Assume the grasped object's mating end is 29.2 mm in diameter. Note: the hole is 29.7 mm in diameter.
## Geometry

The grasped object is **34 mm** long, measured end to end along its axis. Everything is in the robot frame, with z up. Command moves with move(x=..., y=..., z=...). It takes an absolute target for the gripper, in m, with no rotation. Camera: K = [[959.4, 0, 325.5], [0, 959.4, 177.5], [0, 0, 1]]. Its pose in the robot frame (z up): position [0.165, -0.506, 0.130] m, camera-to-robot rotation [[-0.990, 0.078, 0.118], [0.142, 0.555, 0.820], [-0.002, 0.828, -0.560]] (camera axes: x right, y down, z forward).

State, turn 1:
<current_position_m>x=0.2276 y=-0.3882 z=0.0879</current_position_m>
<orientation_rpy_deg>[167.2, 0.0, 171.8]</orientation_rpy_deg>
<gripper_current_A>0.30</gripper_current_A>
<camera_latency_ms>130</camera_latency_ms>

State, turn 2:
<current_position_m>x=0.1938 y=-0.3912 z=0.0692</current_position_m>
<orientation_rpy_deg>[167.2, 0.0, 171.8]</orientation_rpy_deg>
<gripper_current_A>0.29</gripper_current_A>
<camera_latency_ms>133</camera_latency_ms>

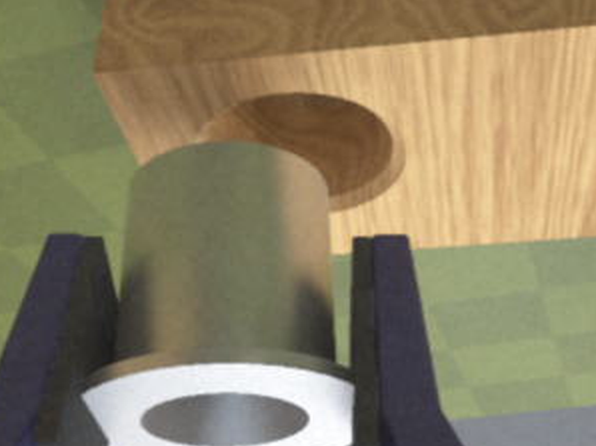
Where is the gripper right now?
x=0.1938 y=-0.3912 z=0.0692
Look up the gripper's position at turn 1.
x=0.2276 y=-0.3882 z=0.0879
